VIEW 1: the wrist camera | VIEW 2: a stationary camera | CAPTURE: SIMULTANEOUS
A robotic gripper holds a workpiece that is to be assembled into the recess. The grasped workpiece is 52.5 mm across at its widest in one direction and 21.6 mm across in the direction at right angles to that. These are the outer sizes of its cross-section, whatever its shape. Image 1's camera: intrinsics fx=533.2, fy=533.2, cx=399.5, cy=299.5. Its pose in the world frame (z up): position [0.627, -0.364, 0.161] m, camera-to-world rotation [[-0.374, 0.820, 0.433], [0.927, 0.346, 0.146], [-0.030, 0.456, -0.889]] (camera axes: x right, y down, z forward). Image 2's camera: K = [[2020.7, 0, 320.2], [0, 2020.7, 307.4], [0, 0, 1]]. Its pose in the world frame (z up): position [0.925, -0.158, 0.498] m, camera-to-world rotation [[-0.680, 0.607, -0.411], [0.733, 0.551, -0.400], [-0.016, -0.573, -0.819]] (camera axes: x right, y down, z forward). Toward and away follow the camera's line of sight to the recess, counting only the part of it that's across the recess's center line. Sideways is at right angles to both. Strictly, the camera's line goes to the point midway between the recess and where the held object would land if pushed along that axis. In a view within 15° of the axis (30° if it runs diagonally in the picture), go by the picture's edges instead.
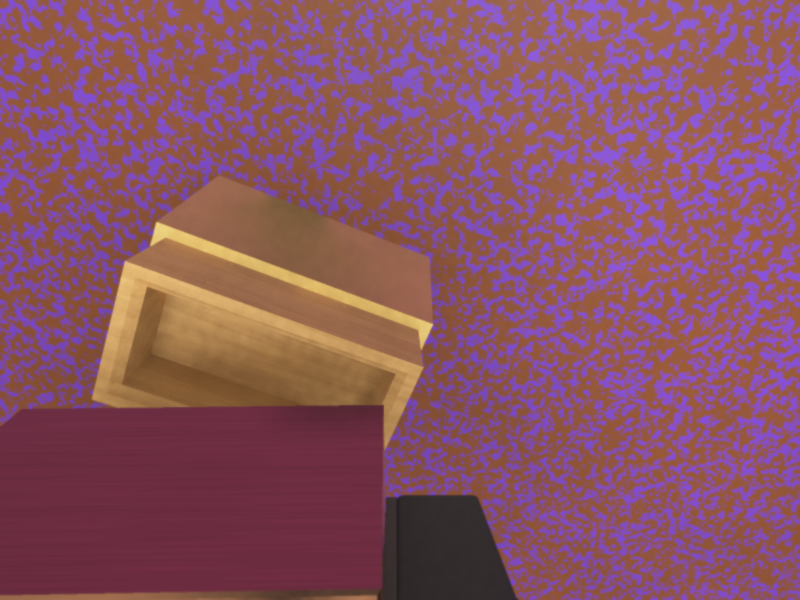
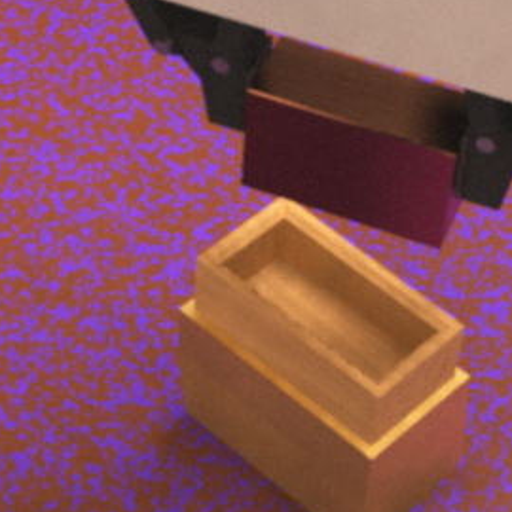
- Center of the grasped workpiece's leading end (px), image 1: (213, 466)
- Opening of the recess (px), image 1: (256, 383)
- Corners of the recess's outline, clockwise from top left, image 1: (142, 289), (395, 378), (356, 465), (117, 389)
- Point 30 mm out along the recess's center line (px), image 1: (214, 471)
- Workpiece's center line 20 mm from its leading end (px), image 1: (161, 573)
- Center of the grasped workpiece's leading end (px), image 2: (354, 189)
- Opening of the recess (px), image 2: (329, 292)
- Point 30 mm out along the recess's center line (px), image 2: (338, 213)
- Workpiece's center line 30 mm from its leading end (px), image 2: (365, 102)
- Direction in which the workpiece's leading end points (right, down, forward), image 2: [-0.08, 0.65, 0.76]
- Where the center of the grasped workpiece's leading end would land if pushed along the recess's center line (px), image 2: (342, 281)
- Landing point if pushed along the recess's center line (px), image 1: (263, 363)

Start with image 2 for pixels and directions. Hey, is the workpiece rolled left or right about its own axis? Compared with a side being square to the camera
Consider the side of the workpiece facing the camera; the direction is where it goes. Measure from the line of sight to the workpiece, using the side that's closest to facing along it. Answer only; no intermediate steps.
Left

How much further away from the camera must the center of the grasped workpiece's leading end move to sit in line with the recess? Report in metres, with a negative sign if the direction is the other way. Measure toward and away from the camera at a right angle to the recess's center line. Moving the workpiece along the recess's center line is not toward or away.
-0.004

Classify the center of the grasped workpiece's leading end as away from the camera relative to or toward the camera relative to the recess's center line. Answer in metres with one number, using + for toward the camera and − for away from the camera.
-0.004

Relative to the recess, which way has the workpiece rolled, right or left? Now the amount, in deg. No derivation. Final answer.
Right, 22°

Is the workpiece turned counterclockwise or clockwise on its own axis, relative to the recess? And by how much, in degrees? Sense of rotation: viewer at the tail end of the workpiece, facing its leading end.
Counterclockwise, 22°
